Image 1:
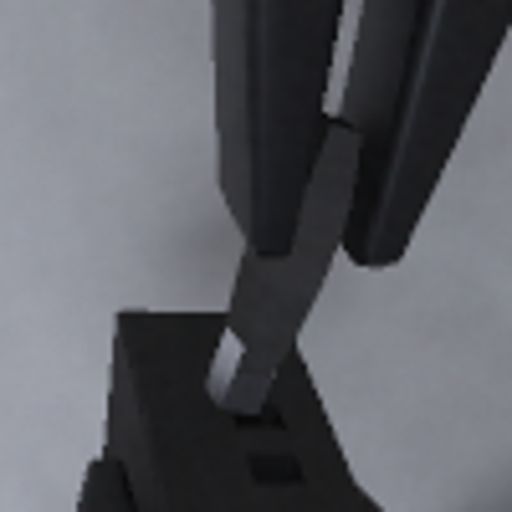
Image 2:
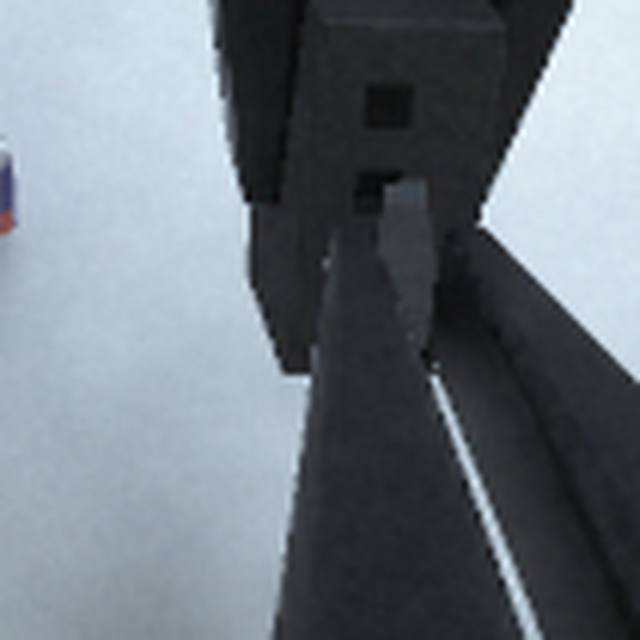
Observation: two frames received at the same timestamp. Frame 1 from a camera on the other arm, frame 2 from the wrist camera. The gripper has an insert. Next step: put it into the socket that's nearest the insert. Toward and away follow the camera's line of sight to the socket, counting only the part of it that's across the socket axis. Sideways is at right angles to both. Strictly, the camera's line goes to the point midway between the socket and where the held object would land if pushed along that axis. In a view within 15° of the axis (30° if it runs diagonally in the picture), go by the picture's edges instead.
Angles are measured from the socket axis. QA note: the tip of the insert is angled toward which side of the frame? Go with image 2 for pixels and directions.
Right
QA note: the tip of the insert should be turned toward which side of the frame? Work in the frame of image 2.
Left
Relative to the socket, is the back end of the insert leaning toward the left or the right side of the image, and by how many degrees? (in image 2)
Toward the left side, 14 degrees
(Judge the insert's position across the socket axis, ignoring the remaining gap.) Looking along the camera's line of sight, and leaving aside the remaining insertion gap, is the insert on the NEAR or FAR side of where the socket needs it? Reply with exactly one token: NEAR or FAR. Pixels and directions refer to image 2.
FAR
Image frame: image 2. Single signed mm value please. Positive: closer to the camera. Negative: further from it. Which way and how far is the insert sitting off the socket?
-2.2
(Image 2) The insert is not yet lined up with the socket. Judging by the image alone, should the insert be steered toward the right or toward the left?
Toward the left
